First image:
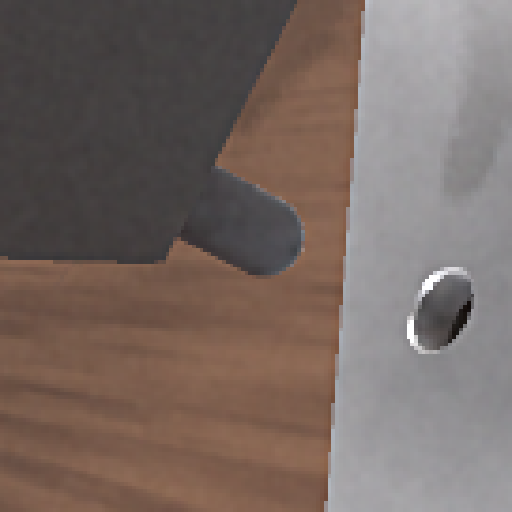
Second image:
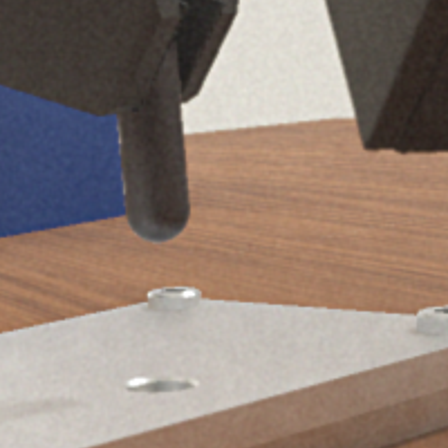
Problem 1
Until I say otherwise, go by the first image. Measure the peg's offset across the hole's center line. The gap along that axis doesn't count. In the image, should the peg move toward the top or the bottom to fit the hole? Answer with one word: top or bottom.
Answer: top
